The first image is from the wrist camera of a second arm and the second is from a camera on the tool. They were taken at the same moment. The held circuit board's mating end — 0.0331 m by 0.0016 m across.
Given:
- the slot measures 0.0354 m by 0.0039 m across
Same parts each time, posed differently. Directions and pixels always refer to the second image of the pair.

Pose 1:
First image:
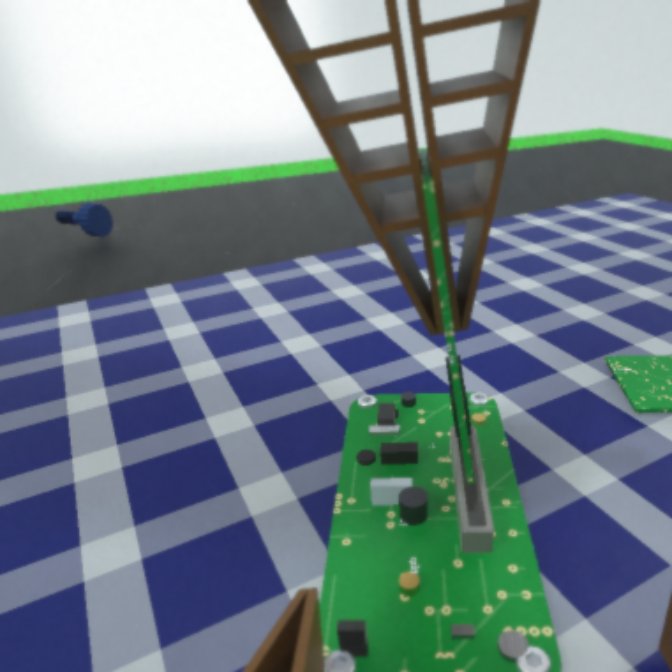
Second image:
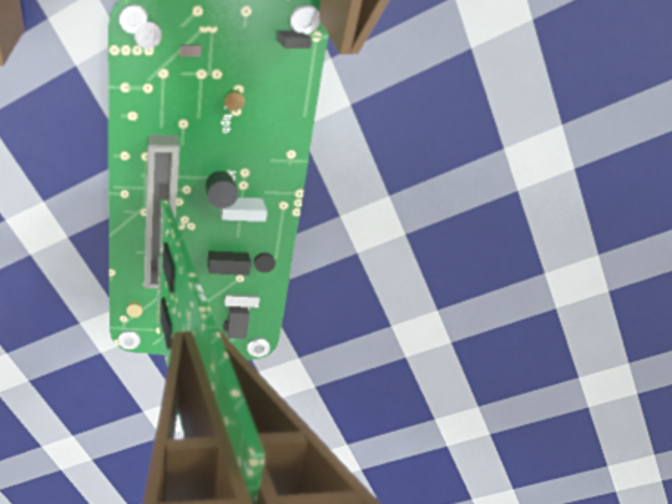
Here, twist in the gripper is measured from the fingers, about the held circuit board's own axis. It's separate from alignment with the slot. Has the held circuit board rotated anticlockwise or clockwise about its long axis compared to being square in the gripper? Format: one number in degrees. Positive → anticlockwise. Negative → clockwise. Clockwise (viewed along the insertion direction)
0.0

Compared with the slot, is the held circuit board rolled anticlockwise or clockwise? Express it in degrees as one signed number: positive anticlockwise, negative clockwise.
0.0

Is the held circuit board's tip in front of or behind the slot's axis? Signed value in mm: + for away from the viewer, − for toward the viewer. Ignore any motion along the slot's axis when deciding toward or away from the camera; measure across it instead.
9

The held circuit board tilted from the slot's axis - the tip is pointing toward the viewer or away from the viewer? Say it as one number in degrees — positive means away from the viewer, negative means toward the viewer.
0.5

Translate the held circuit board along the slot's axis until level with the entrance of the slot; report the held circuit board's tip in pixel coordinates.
(162, 254)

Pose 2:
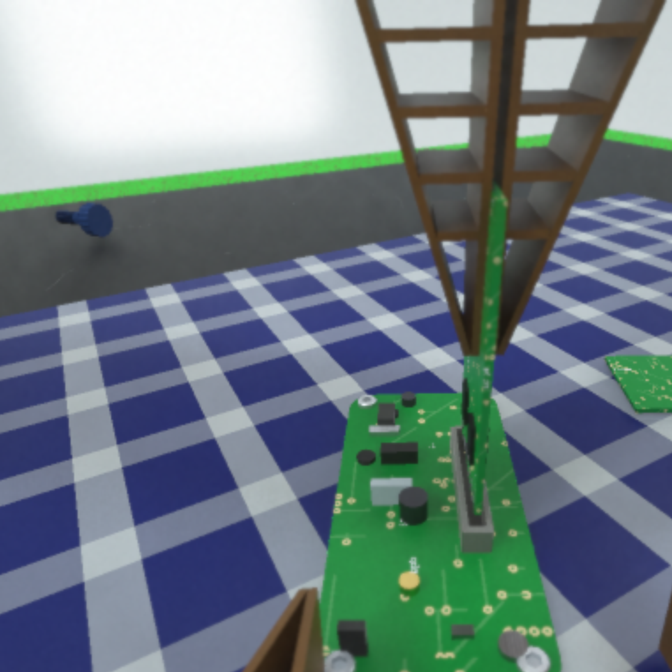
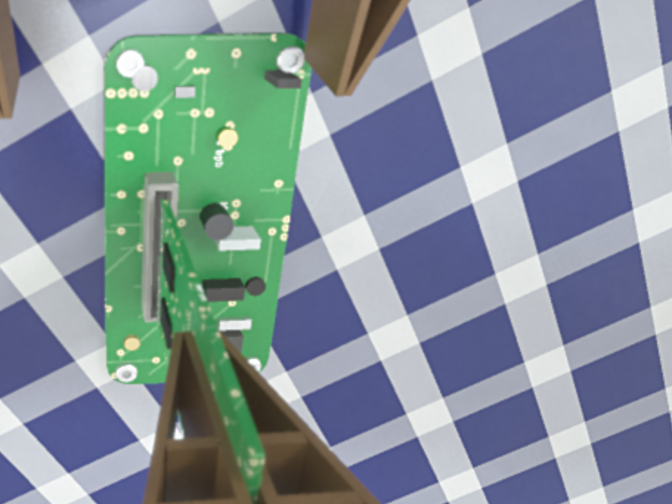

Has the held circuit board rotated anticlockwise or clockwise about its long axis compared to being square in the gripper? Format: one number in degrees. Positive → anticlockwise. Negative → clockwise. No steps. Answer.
0.0

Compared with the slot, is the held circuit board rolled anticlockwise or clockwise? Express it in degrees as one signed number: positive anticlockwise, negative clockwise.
0.0

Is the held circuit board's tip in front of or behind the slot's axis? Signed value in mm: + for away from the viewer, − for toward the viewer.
0

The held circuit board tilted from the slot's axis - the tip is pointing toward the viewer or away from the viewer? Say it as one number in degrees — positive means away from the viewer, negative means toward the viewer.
0.0

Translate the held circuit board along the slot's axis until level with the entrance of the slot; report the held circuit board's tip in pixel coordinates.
(160, 257)

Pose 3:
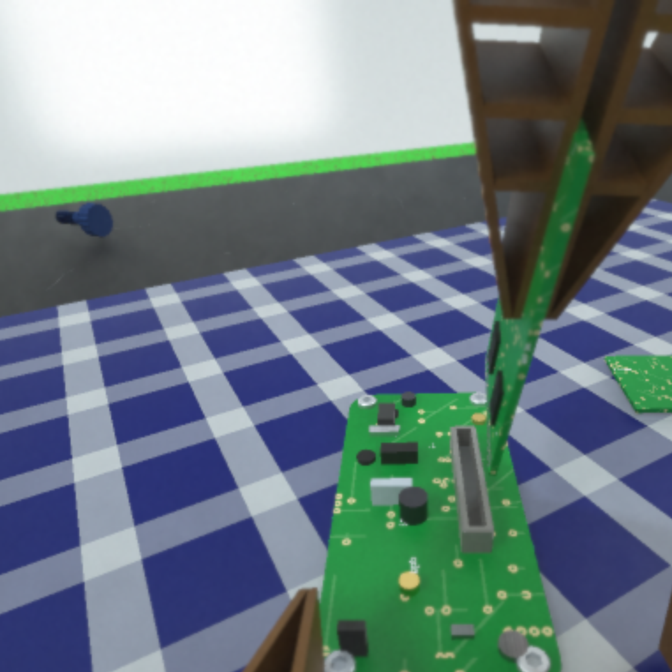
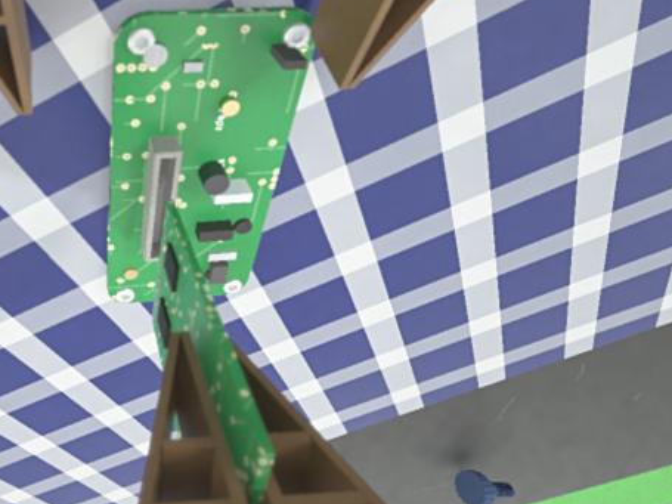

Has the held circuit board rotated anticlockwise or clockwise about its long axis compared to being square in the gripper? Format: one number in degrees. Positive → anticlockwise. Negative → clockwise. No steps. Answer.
-4.1

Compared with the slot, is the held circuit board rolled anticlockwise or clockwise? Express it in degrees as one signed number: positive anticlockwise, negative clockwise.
-4.1

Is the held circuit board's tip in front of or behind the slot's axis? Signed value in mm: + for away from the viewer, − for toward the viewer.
-1

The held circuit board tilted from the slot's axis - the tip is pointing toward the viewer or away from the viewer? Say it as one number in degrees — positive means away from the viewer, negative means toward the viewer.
15.8

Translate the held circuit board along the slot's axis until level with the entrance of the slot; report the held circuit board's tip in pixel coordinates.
(148, 212)
